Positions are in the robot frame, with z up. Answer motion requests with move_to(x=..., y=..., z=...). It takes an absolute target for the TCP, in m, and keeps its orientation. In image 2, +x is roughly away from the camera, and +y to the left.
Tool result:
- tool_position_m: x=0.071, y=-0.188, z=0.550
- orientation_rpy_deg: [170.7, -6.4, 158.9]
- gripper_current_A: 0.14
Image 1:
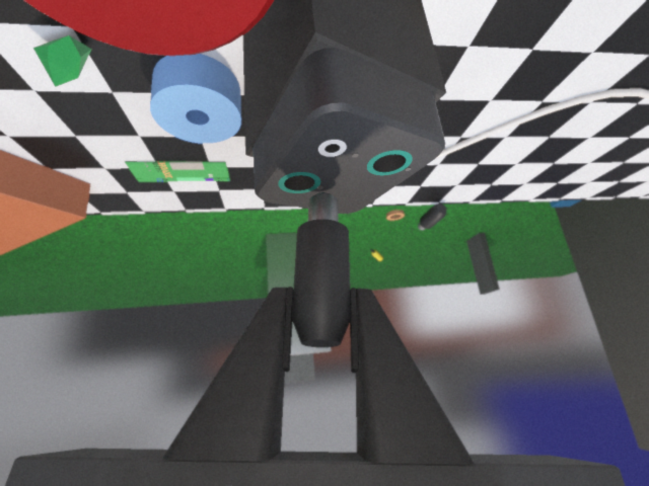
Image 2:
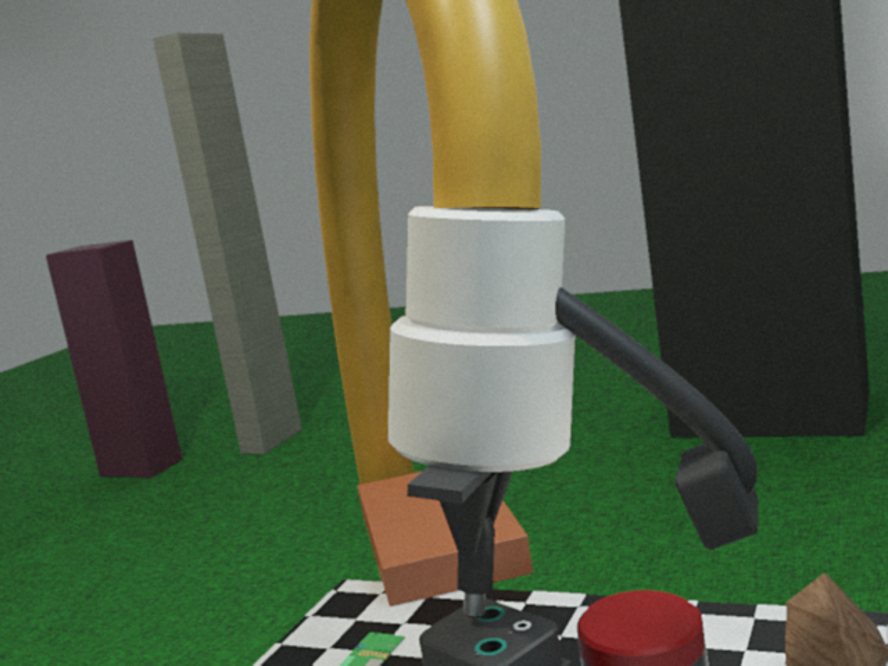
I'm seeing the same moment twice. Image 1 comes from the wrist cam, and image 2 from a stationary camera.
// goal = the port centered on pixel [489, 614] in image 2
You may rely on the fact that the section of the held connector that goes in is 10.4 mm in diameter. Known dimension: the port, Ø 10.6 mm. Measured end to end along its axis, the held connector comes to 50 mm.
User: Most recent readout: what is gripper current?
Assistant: 0.14 A
